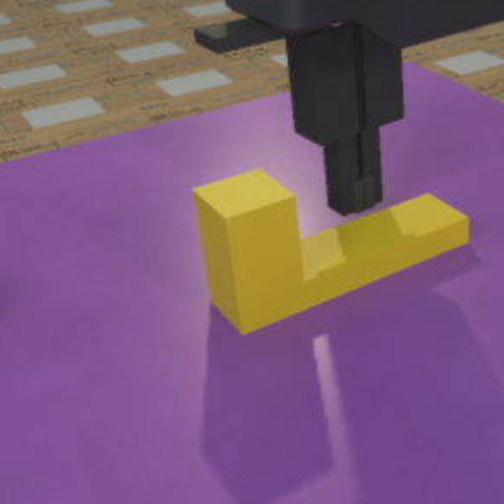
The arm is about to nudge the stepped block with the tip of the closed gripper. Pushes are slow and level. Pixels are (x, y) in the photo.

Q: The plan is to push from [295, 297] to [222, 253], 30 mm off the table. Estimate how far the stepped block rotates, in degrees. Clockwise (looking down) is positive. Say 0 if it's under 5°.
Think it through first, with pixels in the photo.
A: In the photo, it goes mostly left.
The center of mass is at [306, 248]. Projected to the push's height, it's at [303, 219].
The push's line passes below the center of mass.
Pushing left, below the center of mass, turns it clockwise.
Answer: 18
